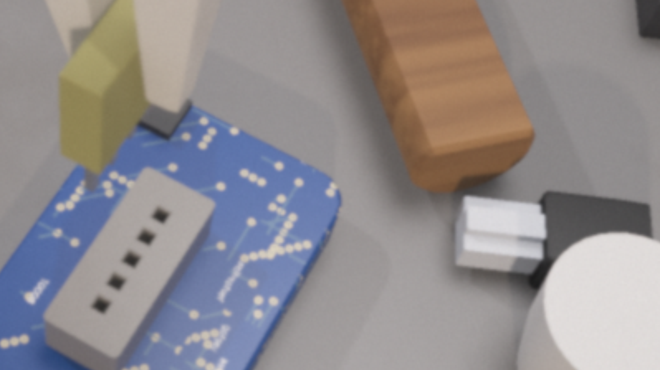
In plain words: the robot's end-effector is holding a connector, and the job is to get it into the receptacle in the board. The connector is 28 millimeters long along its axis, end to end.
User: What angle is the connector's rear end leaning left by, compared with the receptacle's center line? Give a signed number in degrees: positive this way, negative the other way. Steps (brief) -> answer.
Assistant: Bottom at (128,133)
20 mm back along its center line: (134,50)
If it were straight, that would be at (133,51)
The difference has a component of 0.2 px right
At about 7.81 px/mm, that's 0.2 / 7.81 = 0.0 mm
Its rear end leans asin(0.0 / 20) = 0° that way
Final answer: 0
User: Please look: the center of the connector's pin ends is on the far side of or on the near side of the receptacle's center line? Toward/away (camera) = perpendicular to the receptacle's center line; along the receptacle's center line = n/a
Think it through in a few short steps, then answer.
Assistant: Bottom at (128,133), receptacle at (131,258)
Gap along the axis ≈ 45.0 mm
Pushed straight in, it lands at (120,271)
Its miss has a component of 13.3 px to the near side
Scale that way ≈ 5.19 px/mm
Offset = 13.3 / 5.19 = 2.6 mm
Final answer: near side
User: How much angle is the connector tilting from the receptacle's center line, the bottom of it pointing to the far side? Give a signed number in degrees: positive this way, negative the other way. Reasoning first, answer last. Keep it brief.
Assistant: Bottom at (128,133)
20 mm back along its center line: (134,50)
If it were straight, that would be at (133,51)
The difference has a component of 1.1 px to the far side
At about 6.39 px/mm, that's 1.1 / 6.39 = 0.2 mm
Its rear end leans asin(0.2 / 20) = 1° that way, so its bottom points to the near side
Final answer: -1
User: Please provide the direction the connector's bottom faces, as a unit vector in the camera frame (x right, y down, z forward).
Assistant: [-0.07, 0.48, 0.87]
